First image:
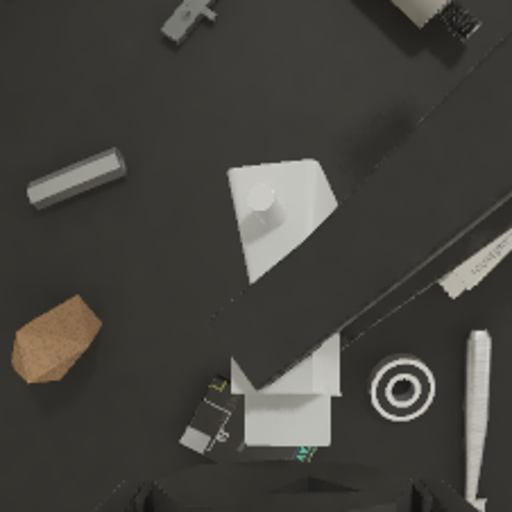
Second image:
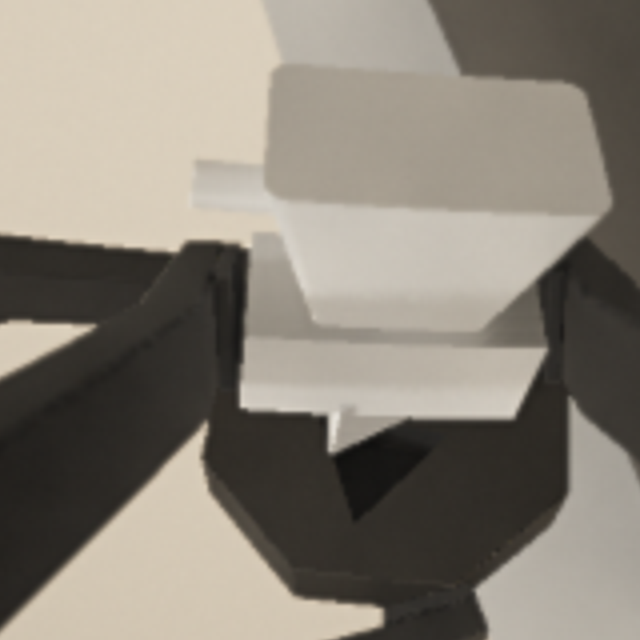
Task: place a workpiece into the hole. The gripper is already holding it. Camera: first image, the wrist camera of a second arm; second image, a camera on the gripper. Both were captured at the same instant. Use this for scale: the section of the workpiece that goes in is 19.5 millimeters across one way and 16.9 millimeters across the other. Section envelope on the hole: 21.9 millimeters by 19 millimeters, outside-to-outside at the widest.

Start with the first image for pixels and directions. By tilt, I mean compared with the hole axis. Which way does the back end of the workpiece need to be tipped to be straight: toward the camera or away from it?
The back end needs to be tipped toward the camera.

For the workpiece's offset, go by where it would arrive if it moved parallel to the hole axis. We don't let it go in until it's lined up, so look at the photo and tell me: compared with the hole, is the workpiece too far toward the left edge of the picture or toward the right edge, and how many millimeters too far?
Toward the left edge, 4.7 mm
